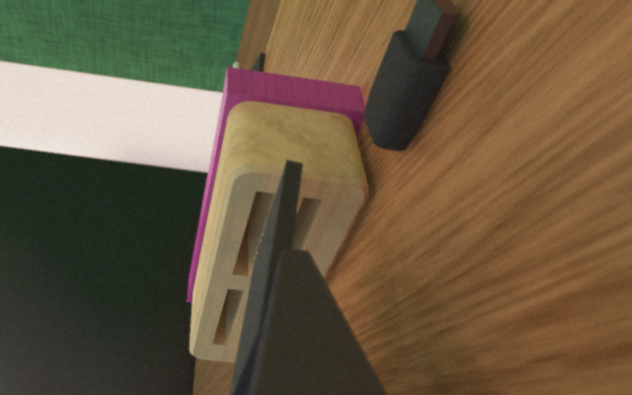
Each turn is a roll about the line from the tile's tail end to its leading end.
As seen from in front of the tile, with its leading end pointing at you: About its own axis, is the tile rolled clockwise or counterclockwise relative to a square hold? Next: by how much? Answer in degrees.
0°
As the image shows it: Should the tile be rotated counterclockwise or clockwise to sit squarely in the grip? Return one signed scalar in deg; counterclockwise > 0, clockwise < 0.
0
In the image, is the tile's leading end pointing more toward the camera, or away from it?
Away
